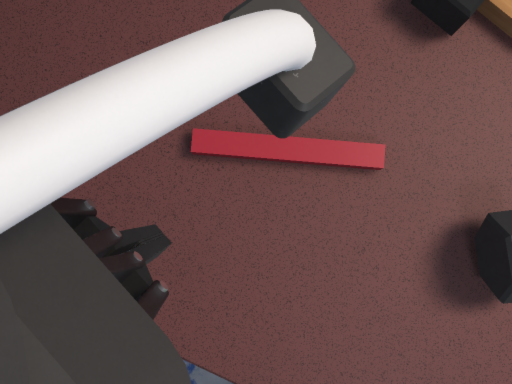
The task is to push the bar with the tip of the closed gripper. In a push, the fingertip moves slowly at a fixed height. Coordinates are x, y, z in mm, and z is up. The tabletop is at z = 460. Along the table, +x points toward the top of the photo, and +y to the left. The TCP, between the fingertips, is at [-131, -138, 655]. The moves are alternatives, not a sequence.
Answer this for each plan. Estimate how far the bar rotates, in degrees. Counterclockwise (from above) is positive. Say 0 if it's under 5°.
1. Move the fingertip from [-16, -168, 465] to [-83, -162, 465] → 30
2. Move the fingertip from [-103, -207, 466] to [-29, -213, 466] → -30
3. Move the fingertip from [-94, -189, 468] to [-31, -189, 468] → -27
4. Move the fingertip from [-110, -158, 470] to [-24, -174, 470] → -28
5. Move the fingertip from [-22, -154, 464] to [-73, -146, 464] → 23
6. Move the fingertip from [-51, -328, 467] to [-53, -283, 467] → 0
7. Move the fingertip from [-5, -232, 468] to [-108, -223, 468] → -46
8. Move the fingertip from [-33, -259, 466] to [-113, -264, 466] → -39
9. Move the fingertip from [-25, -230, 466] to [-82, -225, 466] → -30
